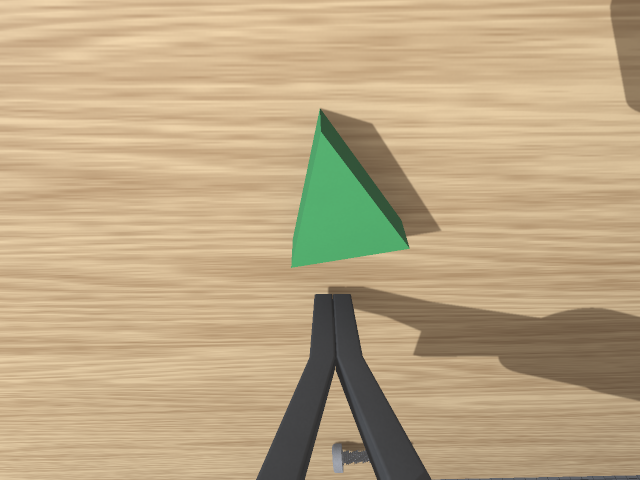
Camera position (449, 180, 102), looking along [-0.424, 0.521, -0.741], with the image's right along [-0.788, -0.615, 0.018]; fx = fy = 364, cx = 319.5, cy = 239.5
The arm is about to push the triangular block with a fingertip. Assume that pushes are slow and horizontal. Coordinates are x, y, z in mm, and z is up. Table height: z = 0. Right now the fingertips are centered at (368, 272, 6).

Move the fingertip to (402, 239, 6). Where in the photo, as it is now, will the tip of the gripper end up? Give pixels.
(316, 215)

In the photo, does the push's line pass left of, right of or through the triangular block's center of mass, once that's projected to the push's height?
Left of it

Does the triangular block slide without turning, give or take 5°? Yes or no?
No

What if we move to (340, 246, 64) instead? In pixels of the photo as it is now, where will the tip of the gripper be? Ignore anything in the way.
(466, 447)

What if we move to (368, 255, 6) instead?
(360, 280)

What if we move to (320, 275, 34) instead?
(419, 399)

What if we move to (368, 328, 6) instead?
(262, 357)
